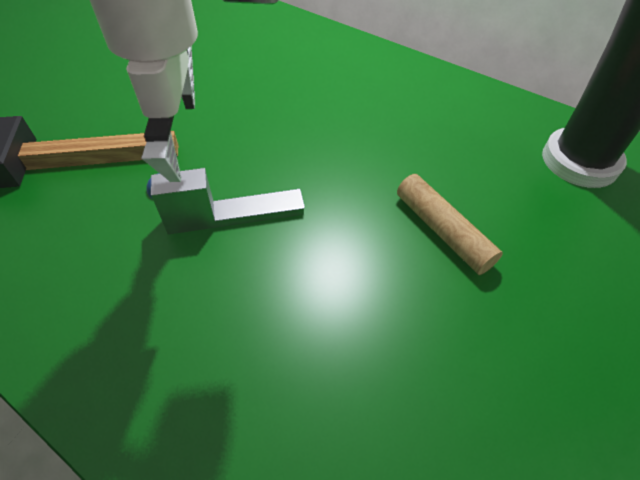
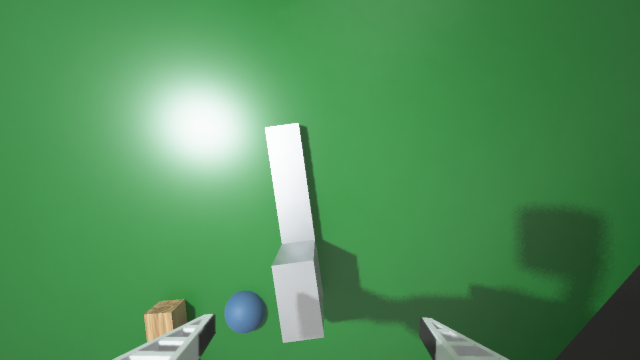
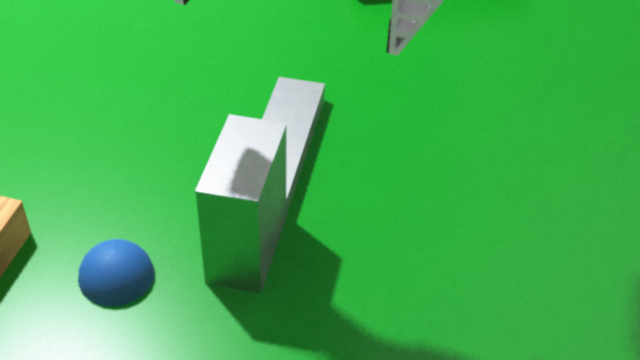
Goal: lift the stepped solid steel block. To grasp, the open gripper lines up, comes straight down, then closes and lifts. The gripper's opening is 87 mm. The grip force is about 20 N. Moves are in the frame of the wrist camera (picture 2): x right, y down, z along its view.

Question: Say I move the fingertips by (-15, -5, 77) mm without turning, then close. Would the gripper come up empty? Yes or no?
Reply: No

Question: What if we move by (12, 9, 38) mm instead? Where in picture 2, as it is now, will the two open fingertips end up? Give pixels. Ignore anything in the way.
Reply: (262, 305) and (416, 308)

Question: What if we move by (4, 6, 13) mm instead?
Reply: (234, 321) and (417, 323)
